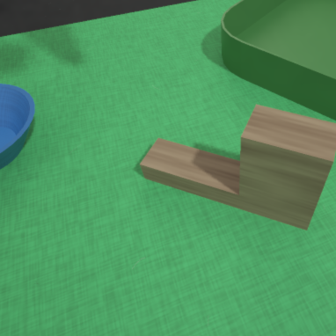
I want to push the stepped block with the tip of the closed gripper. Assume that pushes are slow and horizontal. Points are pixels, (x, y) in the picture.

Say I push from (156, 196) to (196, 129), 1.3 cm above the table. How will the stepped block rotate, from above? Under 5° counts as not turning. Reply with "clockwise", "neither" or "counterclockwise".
clockwise

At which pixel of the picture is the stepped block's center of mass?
(257, 171)
